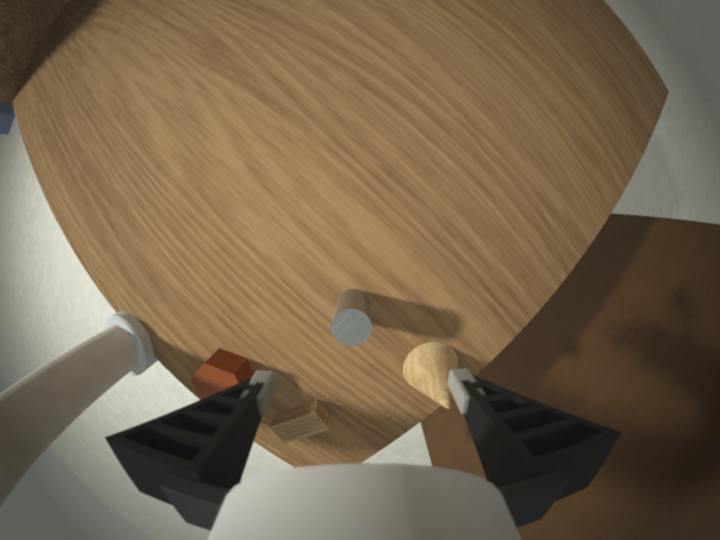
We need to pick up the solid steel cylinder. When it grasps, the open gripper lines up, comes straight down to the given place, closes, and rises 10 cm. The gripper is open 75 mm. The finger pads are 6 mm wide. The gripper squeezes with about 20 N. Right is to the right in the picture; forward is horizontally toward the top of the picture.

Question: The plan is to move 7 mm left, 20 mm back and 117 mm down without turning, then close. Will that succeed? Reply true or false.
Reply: true
